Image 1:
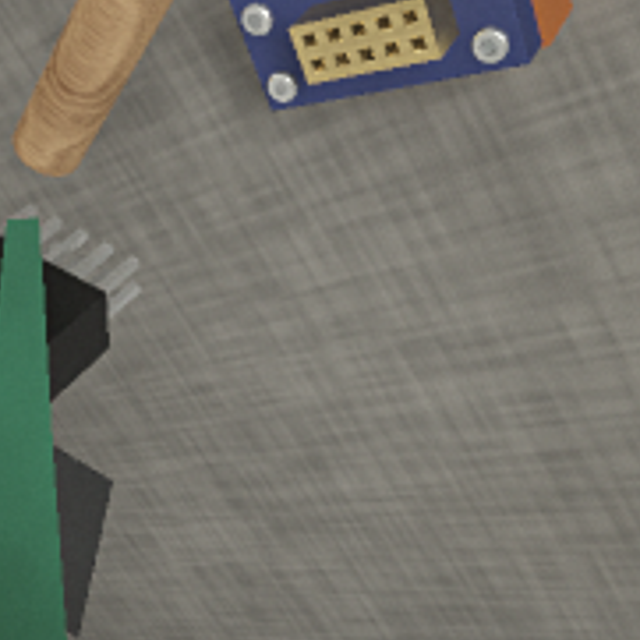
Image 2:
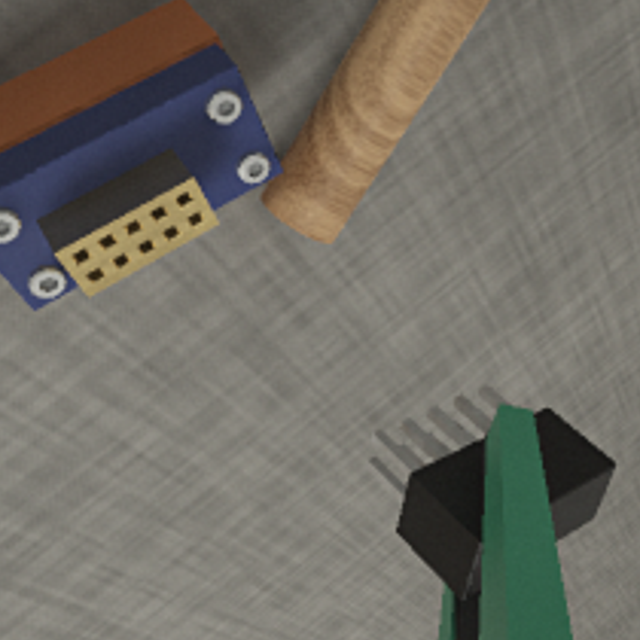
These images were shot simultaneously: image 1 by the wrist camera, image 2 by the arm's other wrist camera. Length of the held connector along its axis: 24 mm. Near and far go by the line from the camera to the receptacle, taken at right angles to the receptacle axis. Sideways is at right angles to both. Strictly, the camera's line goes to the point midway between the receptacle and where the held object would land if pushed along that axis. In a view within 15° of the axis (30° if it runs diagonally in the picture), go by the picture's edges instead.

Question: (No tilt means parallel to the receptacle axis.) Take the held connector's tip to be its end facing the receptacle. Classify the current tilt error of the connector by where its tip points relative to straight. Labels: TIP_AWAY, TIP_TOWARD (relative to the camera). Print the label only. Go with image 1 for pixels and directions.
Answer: TIP_TOWARD

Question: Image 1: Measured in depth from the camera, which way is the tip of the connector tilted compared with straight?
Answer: Toward the camera

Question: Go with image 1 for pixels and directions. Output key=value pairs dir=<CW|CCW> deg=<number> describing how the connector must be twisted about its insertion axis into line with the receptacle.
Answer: dir=CCW deg=27

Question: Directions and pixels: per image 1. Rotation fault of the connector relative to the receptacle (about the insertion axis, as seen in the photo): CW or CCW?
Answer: CW

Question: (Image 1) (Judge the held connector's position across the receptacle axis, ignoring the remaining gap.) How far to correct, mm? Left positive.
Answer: -10 mm

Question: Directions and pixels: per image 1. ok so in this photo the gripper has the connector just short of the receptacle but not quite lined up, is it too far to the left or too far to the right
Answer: too far to the left

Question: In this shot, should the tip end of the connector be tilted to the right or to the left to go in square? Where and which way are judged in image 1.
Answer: It should be tilted to the left.

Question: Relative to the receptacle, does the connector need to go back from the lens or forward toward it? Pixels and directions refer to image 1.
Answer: Forward toward the lens, 17 mm.

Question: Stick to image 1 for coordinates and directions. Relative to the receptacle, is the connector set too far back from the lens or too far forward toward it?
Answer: Too far back from the lens, 17 mm.

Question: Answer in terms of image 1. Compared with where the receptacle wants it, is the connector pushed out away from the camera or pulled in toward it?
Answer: Pushed out
